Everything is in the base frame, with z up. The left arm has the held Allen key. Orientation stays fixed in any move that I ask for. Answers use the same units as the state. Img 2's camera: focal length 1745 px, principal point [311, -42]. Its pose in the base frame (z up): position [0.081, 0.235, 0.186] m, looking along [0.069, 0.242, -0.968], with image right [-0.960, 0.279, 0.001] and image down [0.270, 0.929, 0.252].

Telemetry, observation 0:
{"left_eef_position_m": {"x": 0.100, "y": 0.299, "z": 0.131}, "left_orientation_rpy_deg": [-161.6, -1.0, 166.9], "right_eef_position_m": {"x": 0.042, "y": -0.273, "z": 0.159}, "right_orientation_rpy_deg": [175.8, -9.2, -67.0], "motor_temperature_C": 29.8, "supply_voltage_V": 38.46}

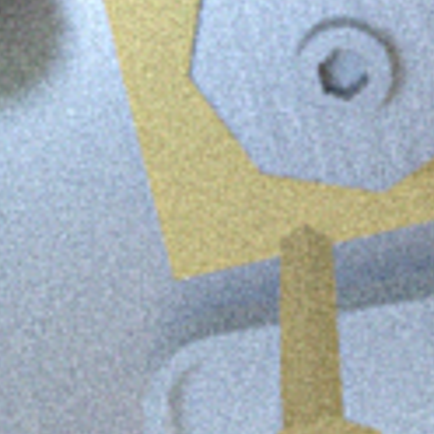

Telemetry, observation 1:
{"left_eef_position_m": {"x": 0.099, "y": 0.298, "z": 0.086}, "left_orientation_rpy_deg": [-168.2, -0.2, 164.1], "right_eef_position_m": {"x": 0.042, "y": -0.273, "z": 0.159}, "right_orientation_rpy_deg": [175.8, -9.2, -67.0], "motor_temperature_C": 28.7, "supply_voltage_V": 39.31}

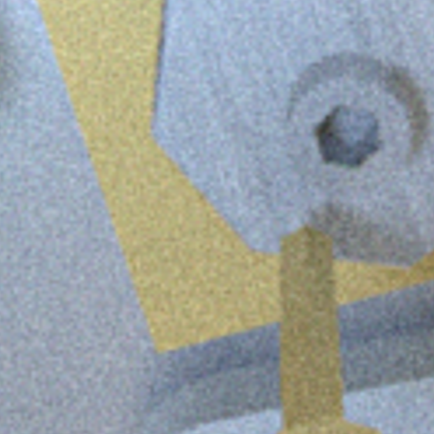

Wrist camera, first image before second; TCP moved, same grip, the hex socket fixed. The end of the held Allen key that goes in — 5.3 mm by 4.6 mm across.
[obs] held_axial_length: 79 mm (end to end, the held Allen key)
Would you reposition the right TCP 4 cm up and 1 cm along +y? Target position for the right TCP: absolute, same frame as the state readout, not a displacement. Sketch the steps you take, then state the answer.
Now at {"x": 0.042, "y": -0.273, "z": 0.159}
Move by {"x": 0.000, "y": 0.010, "z": 0.040}
x: 0.042 + 0.000 = 0.042
y: -0.273 + 0.010 = -0.263
z: 0.159 + 0.040 = 0.199
So: {"x": 0.042, "y": -0.263, "z": 0.199}

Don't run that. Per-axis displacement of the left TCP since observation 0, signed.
{"x": -0.001, "y": -0.001, "z": -0.045}
